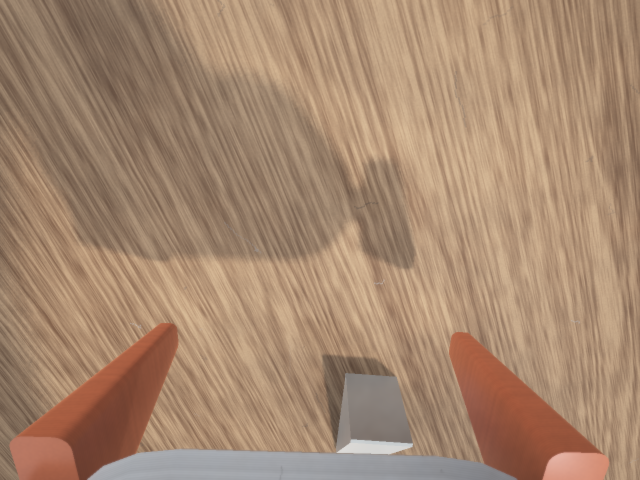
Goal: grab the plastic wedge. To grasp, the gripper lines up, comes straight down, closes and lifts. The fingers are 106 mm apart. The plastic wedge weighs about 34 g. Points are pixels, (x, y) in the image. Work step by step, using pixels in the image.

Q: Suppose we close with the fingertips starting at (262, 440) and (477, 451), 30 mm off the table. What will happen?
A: Way in: clear.
The fingers overlap it by 6 mm from their tips.
Width at the pads: 27 mm
Once gripped, the pads press on it head-on.
Weight: about 34 g
Center of mass: (369, 424), 4 mm horizontally from the middle of where it's gripped
The pads can hold that.
Answer: It's held firmly, and lifts cleanly.
